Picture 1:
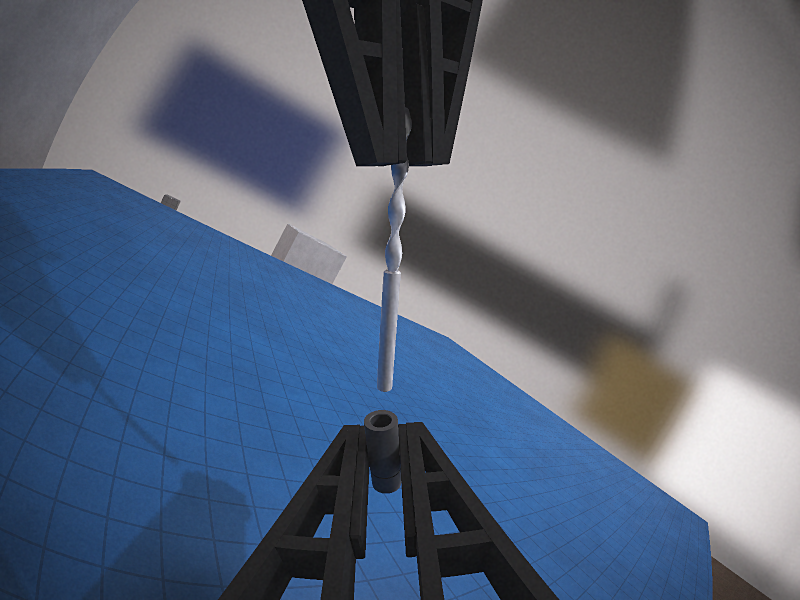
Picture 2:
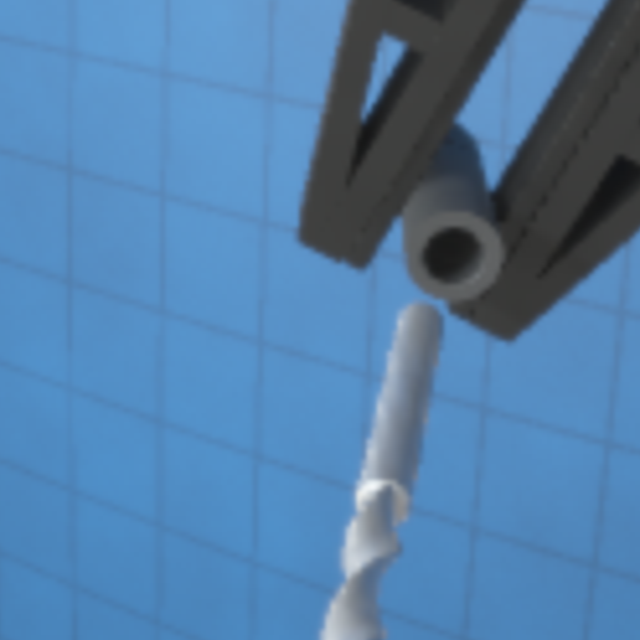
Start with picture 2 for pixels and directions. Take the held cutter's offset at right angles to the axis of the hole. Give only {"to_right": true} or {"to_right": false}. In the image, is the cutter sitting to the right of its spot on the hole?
{"to_right": false}
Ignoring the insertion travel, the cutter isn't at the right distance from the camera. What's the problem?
It's too far from the camera.
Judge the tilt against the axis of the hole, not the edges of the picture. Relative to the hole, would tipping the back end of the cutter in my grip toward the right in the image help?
Yes
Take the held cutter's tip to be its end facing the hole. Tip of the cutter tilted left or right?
Right
